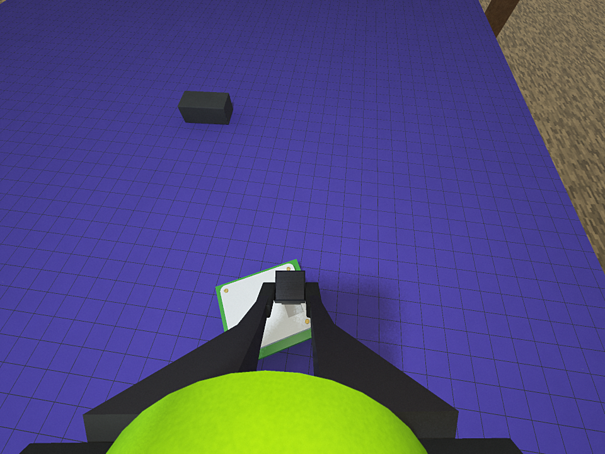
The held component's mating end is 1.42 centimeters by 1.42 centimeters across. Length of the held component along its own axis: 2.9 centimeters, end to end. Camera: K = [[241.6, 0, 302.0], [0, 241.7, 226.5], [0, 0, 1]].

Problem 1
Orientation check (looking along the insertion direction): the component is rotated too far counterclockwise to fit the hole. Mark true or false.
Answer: False

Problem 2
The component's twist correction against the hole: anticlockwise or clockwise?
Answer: The twist correction is anticlockwise.

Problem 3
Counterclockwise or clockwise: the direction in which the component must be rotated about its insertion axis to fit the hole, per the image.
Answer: counterclockwise

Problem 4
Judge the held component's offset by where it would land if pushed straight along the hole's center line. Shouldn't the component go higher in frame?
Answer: No

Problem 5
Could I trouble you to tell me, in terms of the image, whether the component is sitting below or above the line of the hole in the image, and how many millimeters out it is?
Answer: Above, 1.3 mm
